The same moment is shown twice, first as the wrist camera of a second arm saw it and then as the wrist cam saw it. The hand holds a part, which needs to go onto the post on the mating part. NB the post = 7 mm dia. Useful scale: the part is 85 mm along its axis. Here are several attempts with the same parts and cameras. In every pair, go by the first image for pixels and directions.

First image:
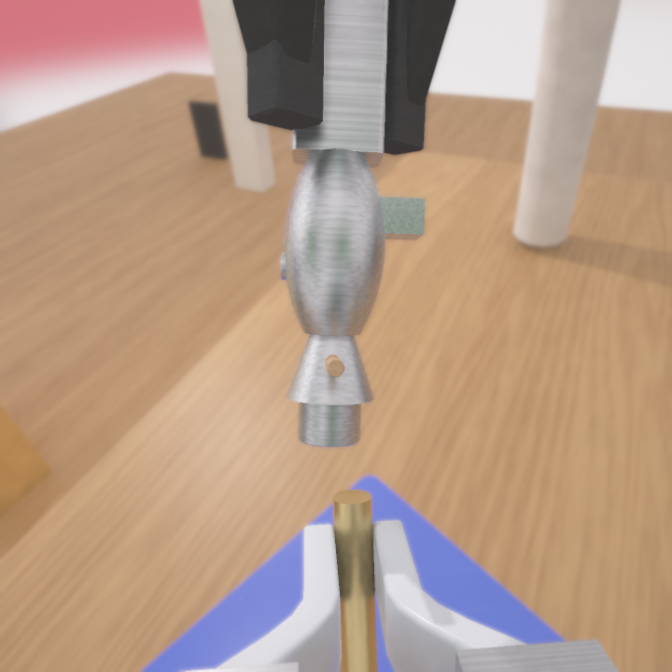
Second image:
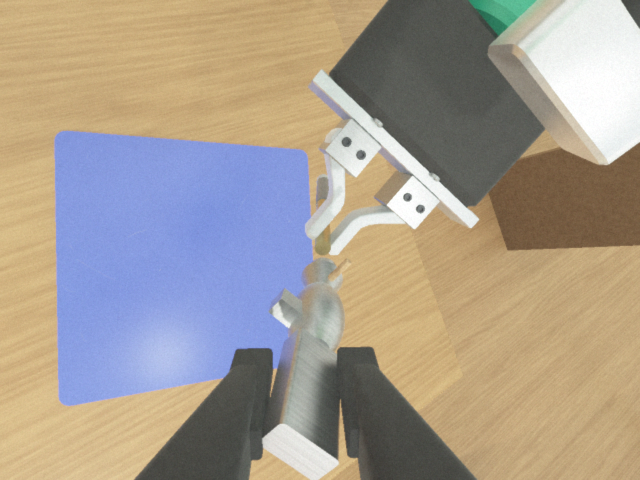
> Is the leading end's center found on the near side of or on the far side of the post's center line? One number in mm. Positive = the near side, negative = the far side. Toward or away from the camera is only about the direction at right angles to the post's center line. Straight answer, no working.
-3.7

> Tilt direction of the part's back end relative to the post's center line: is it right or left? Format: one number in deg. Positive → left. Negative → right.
-4

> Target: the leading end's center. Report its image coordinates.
[329, 439]

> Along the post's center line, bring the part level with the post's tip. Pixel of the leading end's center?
[331, 489]

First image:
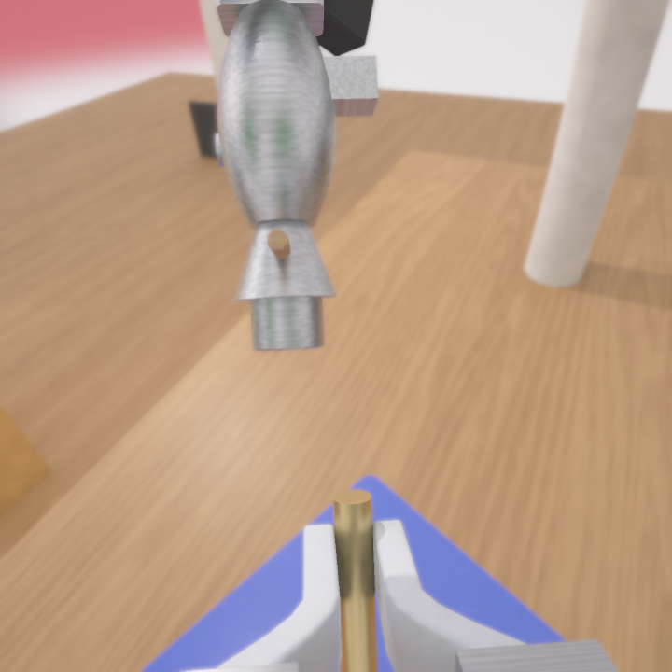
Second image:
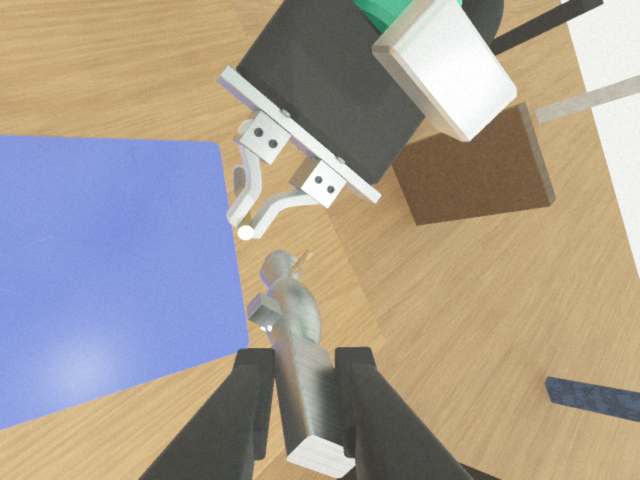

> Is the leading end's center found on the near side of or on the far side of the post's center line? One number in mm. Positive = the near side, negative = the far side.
6.9

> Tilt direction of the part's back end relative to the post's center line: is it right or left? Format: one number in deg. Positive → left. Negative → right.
0

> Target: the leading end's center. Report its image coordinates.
[288, 348]

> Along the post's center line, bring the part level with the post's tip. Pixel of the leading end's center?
[296, 515]

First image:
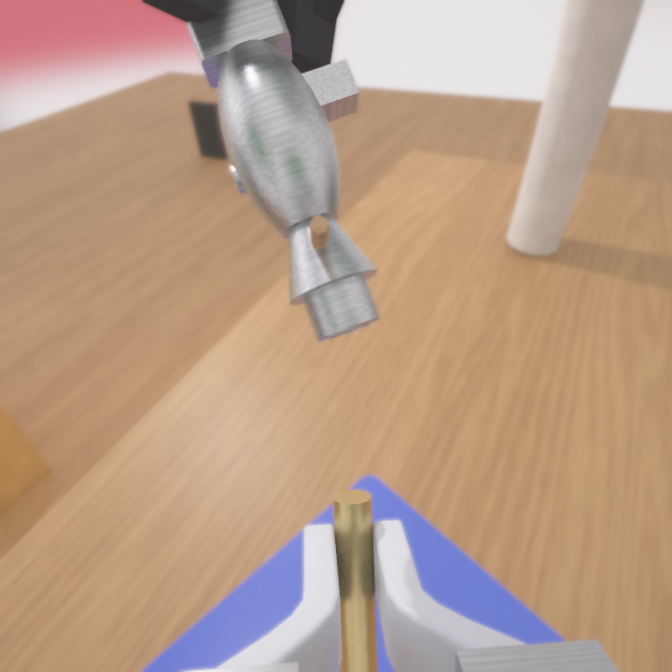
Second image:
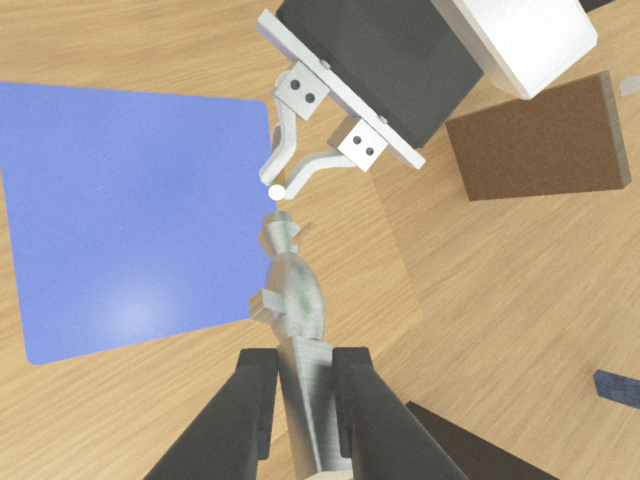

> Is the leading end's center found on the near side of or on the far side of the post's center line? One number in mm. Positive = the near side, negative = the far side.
1.5

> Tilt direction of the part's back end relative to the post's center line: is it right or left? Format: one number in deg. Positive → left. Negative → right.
18

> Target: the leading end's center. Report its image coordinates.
[349, 330]

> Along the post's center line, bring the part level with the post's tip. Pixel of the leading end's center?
[356, 499]

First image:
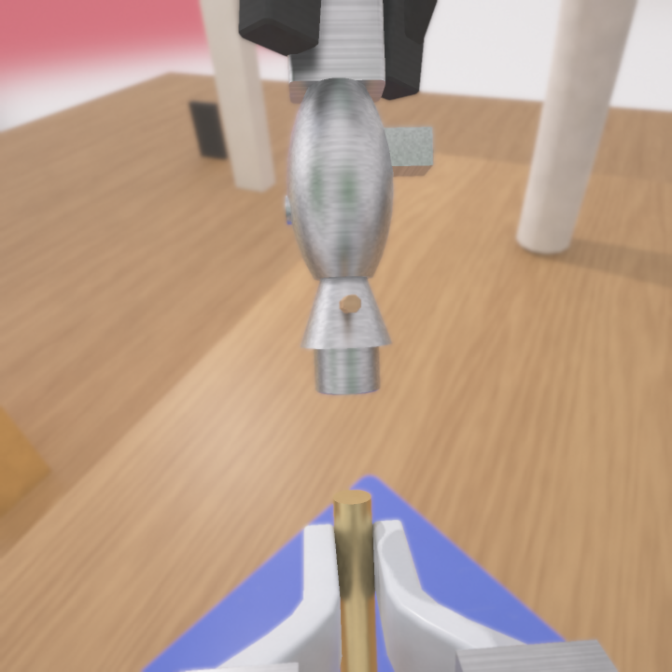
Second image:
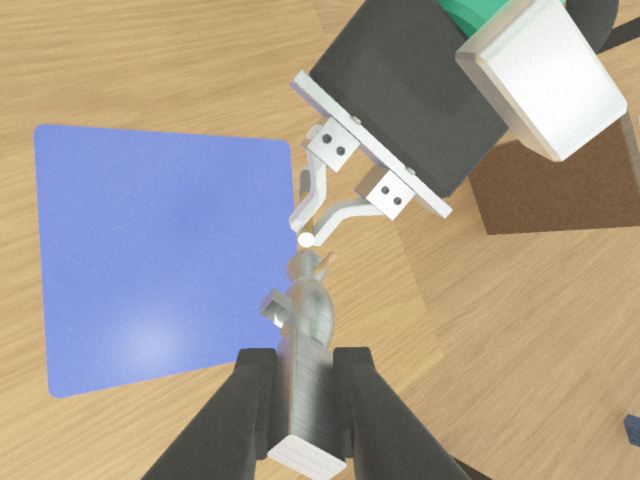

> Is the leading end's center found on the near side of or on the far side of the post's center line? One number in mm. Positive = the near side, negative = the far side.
0.0

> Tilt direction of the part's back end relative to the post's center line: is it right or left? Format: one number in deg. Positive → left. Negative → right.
0

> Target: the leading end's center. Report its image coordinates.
[347, 389]

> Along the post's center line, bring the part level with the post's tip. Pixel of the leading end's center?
[352, 496]

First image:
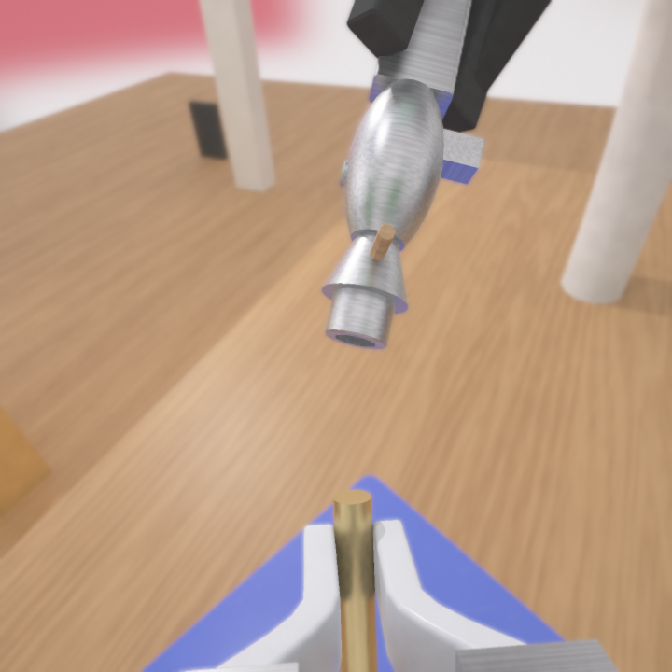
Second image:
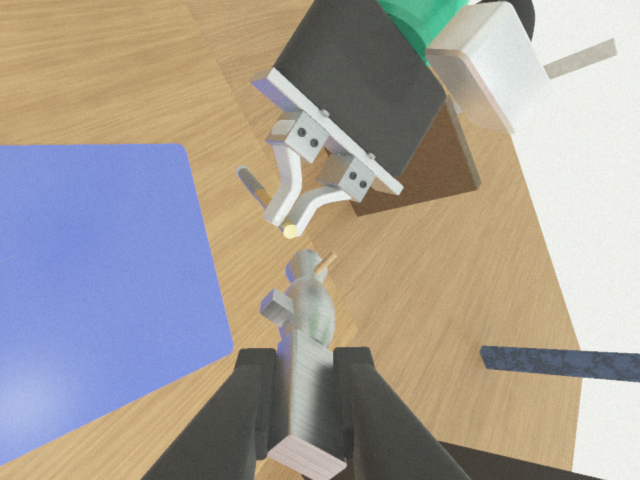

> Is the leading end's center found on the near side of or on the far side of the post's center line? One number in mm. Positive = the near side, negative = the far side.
-2.4

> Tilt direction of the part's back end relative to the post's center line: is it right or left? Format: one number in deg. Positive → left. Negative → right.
-15

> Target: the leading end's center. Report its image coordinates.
[355, 341]

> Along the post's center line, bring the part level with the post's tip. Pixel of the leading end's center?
[361, 491]
